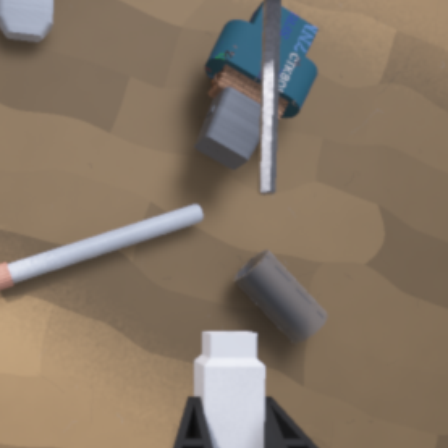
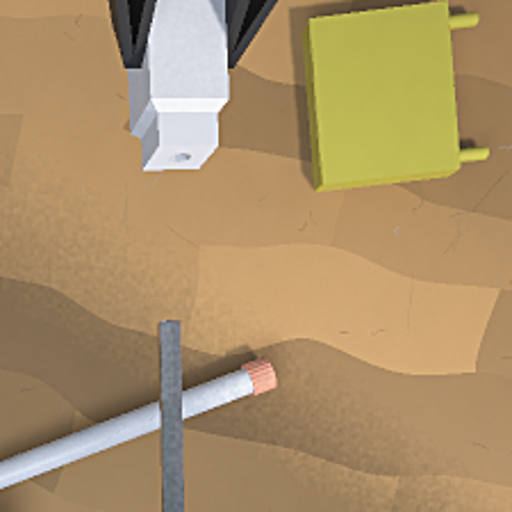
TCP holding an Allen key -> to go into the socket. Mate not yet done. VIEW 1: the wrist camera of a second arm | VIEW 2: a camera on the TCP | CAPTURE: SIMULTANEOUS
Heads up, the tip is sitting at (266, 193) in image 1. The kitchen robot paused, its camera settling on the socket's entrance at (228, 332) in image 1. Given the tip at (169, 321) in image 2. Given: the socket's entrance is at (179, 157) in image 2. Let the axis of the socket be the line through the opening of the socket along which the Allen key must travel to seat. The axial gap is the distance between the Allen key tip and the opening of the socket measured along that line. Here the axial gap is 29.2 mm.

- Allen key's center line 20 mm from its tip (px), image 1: (269, 95)
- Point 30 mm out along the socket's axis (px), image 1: (230, 197)
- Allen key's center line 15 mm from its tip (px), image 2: (171, 417)
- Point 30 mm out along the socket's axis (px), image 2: (187, 335)
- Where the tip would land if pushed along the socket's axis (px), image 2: (161, 137)
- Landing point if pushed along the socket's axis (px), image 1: (264, 334)
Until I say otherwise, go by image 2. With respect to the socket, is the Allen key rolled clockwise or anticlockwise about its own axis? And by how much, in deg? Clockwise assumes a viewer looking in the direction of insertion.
Hard to tell from this view: probably between 24 deg clockwise and 21 deg anticlockwise. I'd look again from closer, or from another side.
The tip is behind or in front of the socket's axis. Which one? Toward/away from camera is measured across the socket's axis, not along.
In front
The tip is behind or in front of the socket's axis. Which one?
In front
